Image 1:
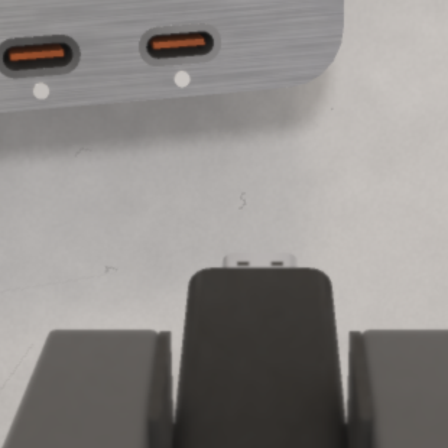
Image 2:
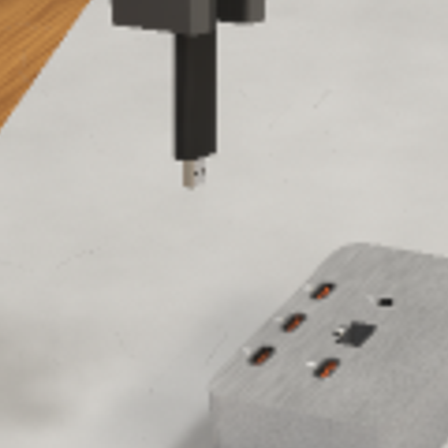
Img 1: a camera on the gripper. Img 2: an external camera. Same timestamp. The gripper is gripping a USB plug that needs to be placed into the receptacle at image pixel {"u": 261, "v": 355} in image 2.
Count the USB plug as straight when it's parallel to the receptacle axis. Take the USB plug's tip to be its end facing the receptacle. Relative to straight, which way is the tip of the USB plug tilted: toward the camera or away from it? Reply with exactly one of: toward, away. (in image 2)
toward
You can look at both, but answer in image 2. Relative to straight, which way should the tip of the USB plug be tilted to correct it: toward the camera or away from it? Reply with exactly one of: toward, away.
away
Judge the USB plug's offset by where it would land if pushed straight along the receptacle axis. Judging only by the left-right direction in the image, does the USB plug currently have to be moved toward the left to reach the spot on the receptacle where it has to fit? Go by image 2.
No
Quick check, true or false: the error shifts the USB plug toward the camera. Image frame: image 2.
False
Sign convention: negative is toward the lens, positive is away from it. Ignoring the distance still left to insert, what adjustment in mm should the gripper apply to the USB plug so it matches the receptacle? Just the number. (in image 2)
-7.5
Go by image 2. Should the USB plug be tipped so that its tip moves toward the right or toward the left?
Its tip should move toward the right.
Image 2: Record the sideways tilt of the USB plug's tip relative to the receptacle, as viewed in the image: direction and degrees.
Left, 5.6°
